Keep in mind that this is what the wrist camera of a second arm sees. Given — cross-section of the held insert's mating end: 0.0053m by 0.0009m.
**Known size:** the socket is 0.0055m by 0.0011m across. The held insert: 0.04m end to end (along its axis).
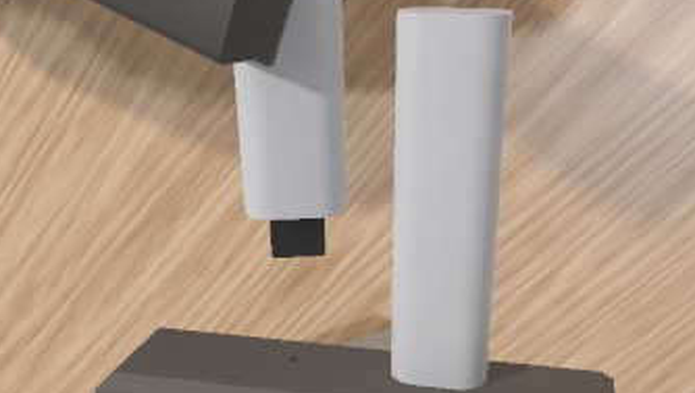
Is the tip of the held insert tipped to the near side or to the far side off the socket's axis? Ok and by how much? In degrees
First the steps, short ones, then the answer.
Tip at [298, 255]
20 mm back along its center line: [287, 44]
If it were straight, that would be at [291, 44]
The difference has a component of 0.3 px to the near side
At about 1.36 px/mm, that's 0.3 / 1.36 = 0.2 mm
Its back end leans asin(0.2 / 20) = 1° that way, so its tip points to the far side
Answer: Far side, 1°

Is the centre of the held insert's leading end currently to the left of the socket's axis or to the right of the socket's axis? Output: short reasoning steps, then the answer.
Tip at [298, 255], socket at [315, 360]
Gap along the axis ≈ 11.8 mm
Pushed straight in, it lands at [302, 361]
Its miss has a component of 13.2 px left
Scale that way ≈ 9.49 px/mm
Offset = 13.2 / 9.49 = 1.4 mm
Answer: Left

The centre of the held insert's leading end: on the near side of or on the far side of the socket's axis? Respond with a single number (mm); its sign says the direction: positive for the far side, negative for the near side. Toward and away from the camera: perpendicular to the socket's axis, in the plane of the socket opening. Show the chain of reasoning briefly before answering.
Tip at [298, 255], socket at [315, 360]
Gap along the axis ≈ 11.8 mm
Pushed straight in, it lands at [302, 361]
Its miss has a component of 0.4 px to the near side
Scale that way ≈ 4.3 px/mm
Offset = 0.4 / 4.3 = 0.1 mm
Answer: -0.1

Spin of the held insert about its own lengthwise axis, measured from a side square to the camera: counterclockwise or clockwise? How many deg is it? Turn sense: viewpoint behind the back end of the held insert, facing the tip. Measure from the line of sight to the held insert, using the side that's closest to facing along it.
Counterclockwise, 1°

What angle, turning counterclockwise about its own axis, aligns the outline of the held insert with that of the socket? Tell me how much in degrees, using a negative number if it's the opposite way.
-19

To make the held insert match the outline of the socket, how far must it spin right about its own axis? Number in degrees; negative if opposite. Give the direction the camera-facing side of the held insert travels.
-19

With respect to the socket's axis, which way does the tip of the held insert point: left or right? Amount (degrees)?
Right, 1°
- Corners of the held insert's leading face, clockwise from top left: [271, 255], [325, 252], [325, 255], [271, 258]
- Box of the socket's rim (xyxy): [289, 355, 342, 365]
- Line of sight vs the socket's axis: 63°
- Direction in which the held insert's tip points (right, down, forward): [0.01, 0.90, 0.45]
